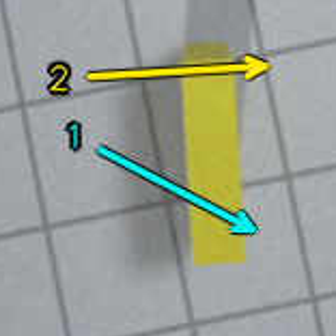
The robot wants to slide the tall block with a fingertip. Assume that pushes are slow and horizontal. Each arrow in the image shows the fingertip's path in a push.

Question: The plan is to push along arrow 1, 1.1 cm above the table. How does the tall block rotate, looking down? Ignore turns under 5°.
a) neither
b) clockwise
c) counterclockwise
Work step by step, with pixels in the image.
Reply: The push goes from (100, 150) to (252, 229).
In the image, it goes mostly right.
The center of mass is at (210, 139). Projected to the push's height, it's at (209, 127).
The push's line passes below the center of mass.
Pushing right, below the center of mass, turns it counterclockwise.
Answer: c
